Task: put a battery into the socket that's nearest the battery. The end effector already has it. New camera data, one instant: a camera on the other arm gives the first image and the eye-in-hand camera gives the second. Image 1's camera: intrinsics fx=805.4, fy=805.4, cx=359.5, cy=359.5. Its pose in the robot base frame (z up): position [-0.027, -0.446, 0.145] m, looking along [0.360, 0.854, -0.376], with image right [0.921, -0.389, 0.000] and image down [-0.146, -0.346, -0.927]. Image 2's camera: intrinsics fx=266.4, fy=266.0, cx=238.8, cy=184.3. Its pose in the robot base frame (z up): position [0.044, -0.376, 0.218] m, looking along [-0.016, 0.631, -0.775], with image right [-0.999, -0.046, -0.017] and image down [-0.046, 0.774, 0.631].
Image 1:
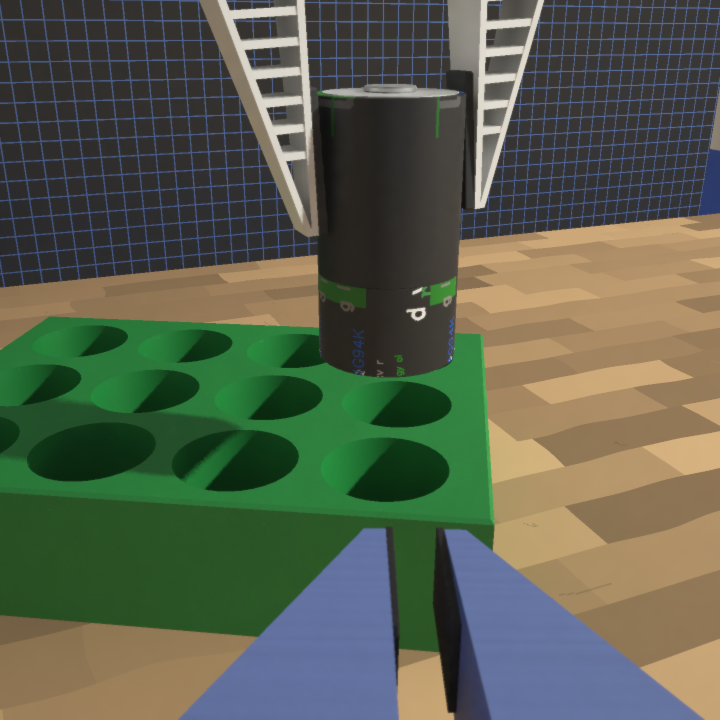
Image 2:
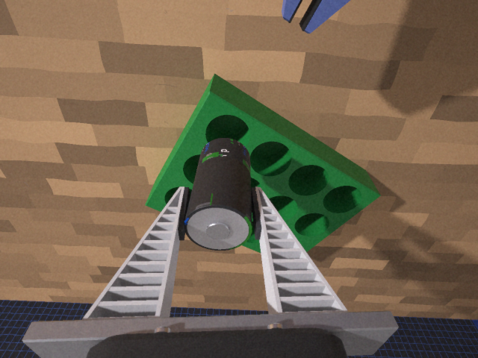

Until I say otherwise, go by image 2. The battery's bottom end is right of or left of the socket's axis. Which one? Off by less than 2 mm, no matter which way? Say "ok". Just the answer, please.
ok
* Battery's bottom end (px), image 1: [386, 352]
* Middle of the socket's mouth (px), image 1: [385, 467]
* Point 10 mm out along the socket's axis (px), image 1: [385, 433]
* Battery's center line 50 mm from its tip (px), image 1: [389, 143]
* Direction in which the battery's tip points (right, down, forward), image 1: [0.00, 0.93, 0.38]
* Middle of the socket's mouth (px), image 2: [227, 135]
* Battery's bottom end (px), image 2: [225, 159]
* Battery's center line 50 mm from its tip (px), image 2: [219, 213]
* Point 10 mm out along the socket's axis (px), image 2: [227, 142]
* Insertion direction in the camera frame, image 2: [0.02, -0.63, 0.78]
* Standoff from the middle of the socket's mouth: 32 mm
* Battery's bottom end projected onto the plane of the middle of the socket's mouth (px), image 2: [227, 135]
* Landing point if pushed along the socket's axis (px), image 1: [385, 467]
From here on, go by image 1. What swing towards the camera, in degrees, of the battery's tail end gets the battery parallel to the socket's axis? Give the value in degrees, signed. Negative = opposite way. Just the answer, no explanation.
0
